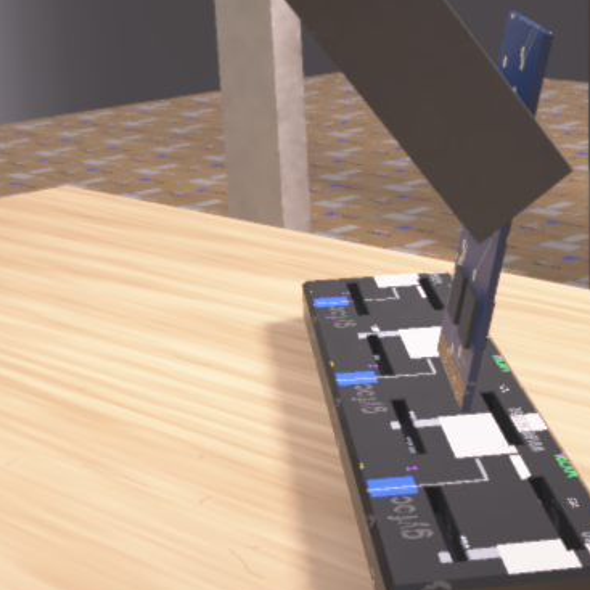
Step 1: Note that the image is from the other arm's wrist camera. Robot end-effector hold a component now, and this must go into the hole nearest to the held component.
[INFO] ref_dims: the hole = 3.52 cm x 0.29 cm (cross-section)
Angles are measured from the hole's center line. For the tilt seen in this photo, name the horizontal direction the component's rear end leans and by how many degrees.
Right, 13°
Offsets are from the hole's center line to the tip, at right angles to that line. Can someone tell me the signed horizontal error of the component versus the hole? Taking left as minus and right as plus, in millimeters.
+2 mm
